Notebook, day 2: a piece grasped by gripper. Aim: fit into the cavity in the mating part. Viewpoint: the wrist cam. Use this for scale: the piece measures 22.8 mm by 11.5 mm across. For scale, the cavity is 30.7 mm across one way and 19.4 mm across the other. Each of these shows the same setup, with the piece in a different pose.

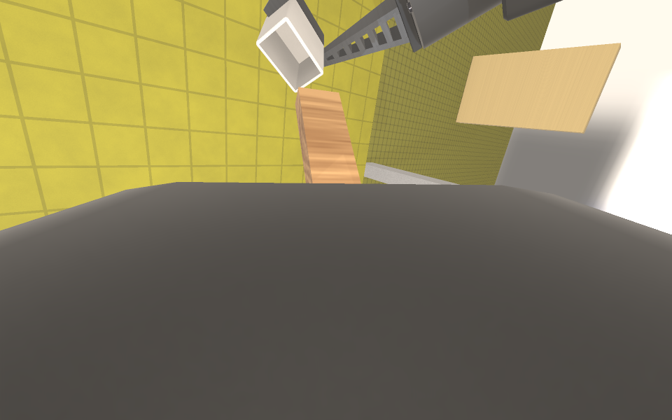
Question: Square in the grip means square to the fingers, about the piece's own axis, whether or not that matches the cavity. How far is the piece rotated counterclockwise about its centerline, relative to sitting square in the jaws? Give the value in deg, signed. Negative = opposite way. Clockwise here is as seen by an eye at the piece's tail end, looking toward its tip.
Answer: -17
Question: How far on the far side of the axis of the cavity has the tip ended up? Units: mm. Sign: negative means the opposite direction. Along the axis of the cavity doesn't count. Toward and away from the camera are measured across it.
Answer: 8.8
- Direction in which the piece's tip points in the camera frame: [-0.17, -0.89, 0.42]
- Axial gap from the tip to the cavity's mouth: 20.5 mm

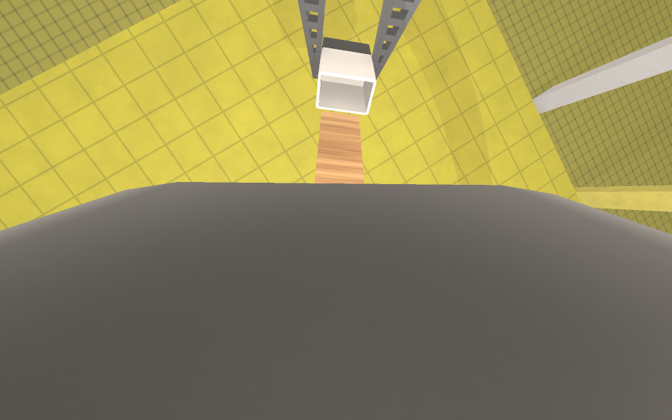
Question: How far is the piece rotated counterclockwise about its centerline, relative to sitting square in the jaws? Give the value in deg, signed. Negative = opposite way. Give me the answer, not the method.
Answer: -8
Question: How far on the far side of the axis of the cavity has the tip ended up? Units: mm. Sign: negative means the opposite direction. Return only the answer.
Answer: 12.1
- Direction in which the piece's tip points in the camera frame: [0.01, -0.77, 0.63]
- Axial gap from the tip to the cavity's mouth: 9.4 mm

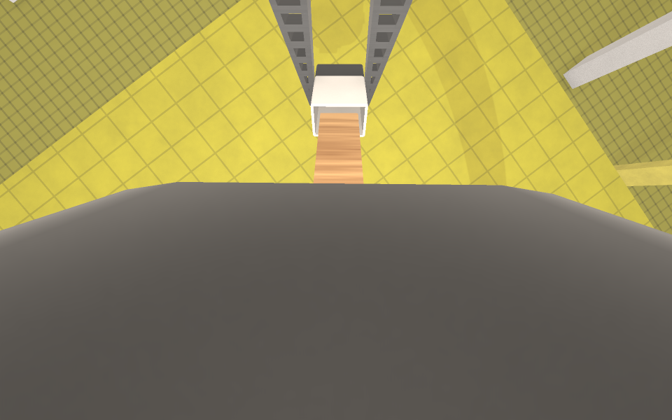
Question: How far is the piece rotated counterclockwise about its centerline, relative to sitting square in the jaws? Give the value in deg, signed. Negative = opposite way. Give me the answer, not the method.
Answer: 0
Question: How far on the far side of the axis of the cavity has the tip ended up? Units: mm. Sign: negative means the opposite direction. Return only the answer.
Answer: 0.0
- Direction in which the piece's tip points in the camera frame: [0.01, -0.77, 0.63]
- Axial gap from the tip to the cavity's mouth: 0.2 mm

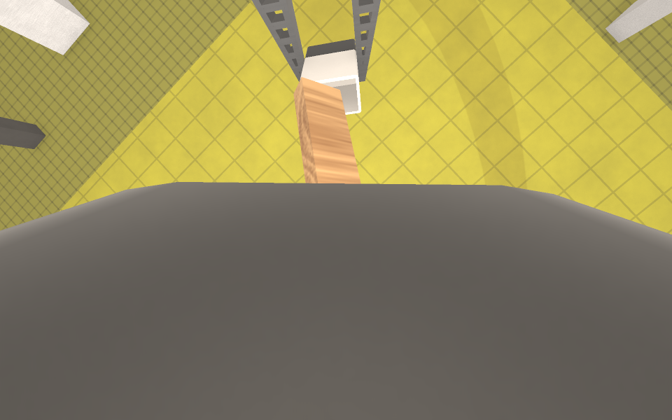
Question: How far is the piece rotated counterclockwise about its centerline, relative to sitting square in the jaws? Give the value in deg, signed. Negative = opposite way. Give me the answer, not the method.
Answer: -30
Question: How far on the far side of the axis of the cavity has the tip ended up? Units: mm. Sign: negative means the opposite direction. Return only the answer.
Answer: -7.0
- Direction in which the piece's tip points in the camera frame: [-0.16, -0.92, 0.35]
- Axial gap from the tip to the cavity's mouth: 7.8 mm

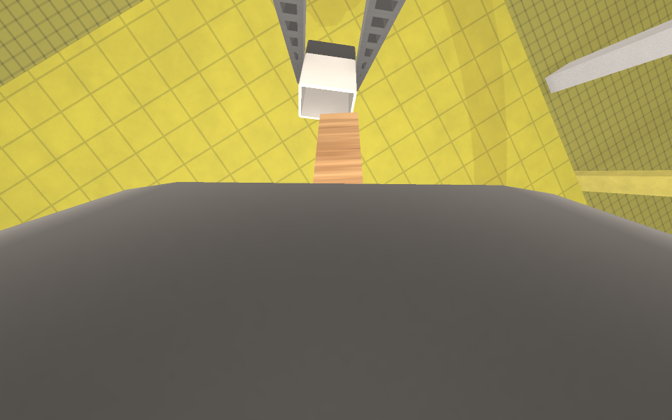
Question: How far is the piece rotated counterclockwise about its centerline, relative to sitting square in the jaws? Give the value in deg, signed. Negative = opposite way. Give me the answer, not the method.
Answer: 4
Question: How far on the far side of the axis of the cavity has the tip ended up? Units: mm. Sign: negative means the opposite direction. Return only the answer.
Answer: 6.7
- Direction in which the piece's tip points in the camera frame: [0.01, -0.77, 0.63]
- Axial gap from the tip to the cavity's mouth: 6.1 mm

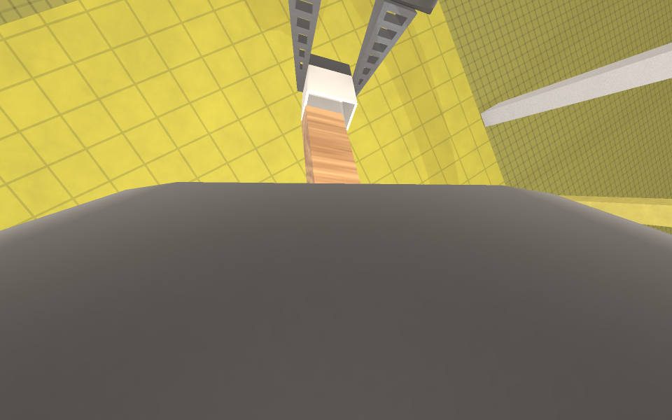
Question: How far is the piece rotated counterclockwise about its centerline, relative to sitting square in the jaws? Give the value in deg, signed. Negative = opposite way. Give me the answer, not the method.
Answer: -19
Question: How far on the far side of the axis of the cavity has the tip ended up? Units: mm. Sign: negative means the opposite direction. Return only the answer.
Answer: -6.6
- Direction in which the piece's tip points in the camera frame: [-0.13, -0.79, 0.59]
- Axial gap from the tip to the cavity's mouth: 16.9 mm

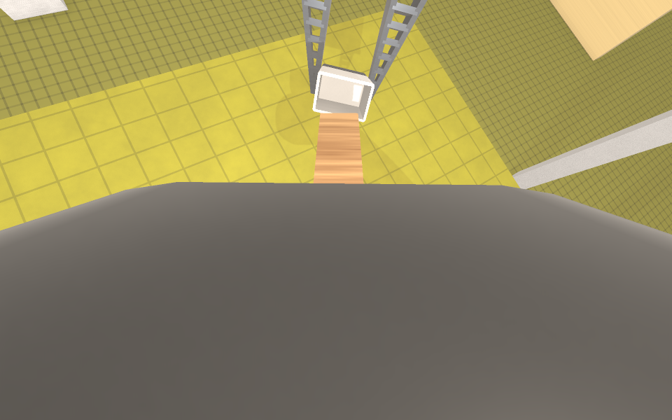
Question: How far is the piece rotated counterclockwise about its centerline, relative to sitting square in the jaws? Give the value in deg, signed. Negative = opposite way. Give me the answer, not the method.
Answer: 0
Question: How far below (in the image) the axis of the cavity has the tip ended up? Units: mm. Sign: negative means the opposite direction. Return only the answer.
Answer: 12.9
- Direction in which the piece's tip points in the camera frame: [0.01, -0.77, 0.63]
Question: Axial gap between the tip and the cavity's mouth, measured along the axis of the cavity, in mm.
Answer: Unclear from nearly end-on: roughly 0 to 13 mm. A look from the side would settle it.
